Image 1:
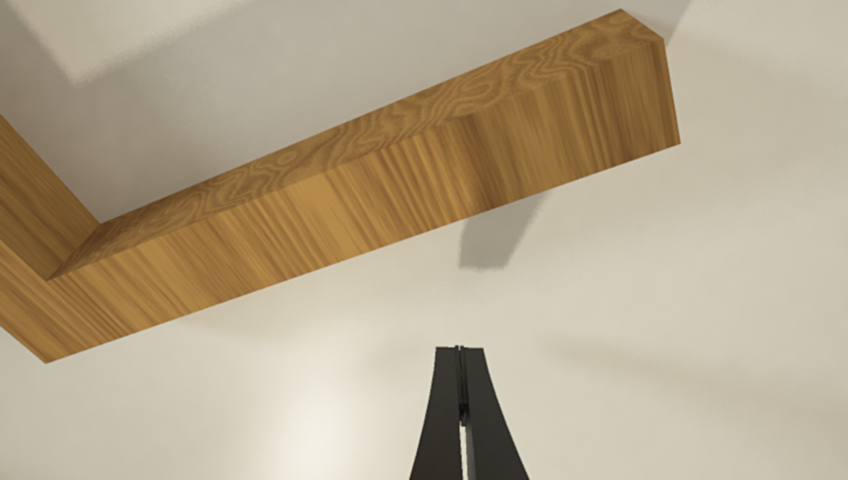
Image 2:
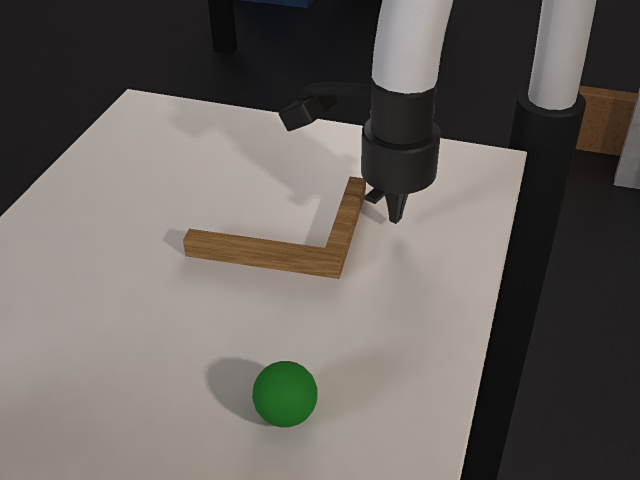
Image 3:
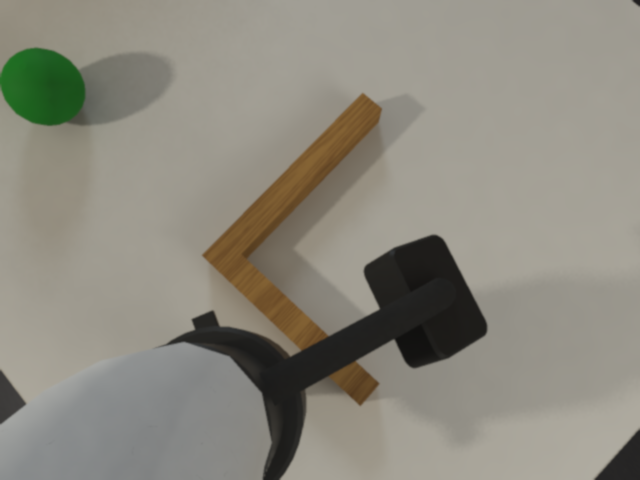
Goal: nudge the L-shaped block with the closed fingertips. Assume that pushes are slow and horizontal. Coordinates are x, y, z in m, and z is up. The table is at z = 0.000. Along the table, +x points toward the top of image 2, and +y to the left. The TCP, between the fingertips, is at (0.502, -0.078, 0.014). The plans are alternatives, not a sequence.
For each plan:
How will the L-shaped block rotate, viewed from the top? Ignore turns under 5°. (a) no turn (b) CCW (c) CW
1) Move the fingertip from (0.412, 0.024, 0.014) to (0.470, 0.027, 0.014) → a
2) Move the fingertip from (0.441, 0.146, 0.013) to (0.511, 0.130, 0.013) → c
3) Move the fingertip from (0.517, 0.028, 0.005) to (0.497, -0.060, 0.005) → c
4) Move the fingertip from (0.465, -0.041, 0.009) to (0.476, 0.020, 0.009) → a
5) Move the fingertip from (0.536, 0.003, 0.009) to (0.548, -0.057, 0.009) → c
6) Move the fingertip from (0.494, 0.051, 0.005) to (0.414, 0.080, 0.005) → b
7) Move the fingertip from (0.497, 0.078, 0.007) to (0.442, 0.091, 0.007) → b
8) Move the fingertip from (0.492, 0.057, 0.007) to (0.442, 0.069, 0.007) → b
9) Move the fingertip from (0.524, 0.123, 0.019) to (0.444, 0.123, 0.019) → b
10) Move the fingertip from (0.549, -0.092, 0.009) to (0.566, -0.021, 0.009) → b
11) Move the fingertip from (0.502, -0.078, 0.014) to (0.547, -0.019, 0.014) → b
